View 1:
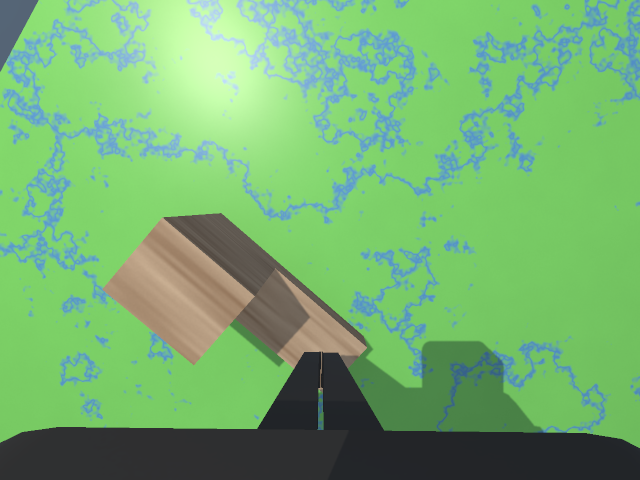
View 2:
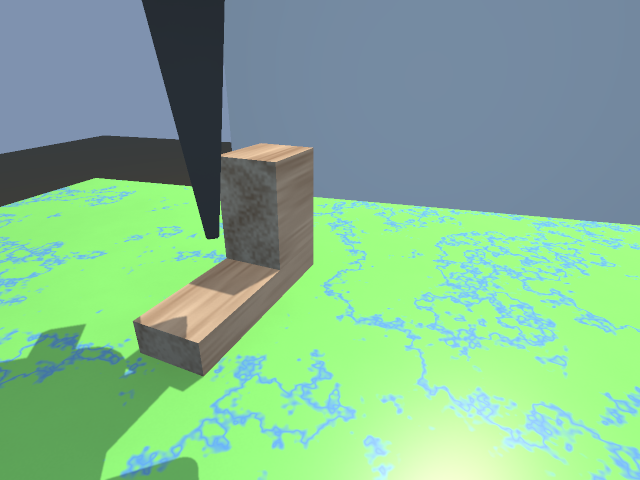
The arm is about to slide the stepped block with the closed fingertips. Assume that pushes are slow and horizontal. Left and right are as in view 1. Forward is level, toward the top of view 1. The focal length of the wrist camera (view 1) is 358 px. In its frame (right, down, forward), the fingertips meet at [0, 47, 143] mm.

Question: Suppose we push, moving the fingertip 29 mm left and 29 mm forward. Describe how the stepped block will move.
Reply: It slides, and turns counterclockwise by about 10° (seen from above).
